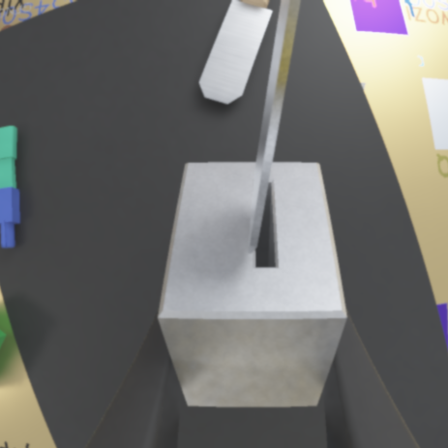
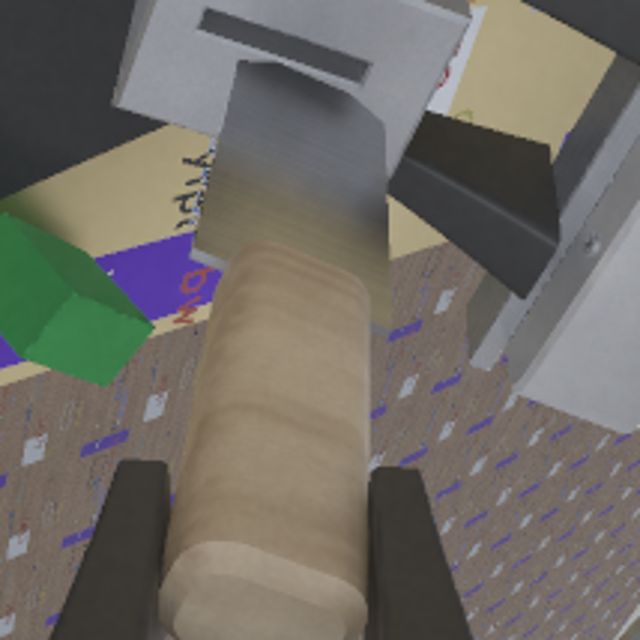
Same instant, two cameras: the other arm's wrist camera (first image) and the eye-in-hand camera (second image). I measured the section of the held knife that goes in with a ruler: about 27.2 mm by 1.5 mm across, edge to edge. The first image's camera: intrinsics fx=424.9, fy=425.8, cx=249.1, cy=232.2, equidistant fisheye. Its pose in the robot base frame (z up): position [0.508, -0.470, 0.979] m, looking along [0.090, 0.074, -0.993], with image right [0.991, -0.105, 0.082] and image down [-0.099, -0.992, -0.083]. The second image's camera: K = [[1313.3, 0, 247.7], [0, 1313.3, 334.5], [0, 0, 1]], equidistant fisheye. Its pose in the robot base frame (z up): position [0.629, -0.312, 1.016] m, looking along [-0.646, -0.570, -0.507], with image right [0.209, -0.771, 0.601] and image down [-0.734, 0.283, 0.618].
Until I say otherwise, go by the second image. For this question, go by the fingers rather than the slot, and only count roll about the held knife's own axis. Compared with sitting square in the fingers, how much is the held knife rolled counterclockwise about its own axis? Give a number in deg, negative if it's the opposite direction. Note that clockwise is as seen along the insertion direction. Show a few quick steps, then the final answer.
Across its leading end, its midline runs from [274, 62] to [349, 95]
Square in the fingers, that would run from [270, 77] to [353, 80]
So it's rolled about 22° clockwise
Final answer: -22
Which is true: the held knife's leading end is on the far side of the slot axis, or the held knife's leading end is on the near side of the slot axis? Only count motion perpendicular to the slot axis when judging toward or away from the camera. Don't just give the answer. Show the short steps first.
The second image: leading end at [311, 78], slot at [284, 47]
The first image: leading end at [251, 232], slot at [264, 218]
Let g be the gap along the axis, d the offset away from the second image's camera, and s the offset to the right in the second image
s ≈ 4.8 mm
In the second image it looks 5.4 mm out along the axis: 0.48 g + 0.88 d - 0.02 s = 5.4
In the first image it looks -3.4 mm out along the axis: 0.72 g - 0.27 d - 0.64 s = -3.4
Solving: g = 1.6 mm, d = 5.4 mm
Final answer: far side
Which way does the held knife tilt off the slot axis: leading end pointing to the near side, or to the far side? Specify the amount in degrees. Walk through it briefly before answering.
If it were straight, the held knife would be seen about 30° from end-on
It's seen about 21° from end-on
Its tail end leans 30 - 21 = 9° to the near side, so its leading end points to the far side
Final answer: far side, 9 degrees
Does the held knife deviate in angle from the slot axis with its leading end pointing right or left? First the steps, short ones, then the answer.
Leading end at [311, 78]
50 mm back along its center line: [300, 206]
If it were straight, that would be at [314, 251]
The difference has a component of 14.5 px left
At about 7.03 px/mm, that's 14.5 / 7.03 = 2.1 mm
Its tail end leans asin(2.1 / 50) = 2° that way, so its leading end points right
Final answer: right
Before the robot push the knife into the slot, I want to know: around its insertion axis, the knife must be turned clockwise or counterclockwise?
Counterclockwise
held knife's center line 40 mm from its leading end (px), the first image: [278, 67]
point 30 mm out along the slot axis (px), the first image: [266, 112]
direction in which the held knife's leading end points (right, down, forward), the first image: [-0.12, 0.76, 0.64]
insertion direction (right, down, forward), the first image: [0.00, 0.70, 0.71]
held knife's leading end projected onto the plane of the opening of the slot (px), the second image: [311, 74]
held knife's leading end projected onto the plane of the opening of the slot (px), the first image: [251, 237]
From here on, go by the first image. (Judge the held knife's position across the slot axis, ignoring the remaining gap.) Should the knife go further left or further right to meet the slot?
right
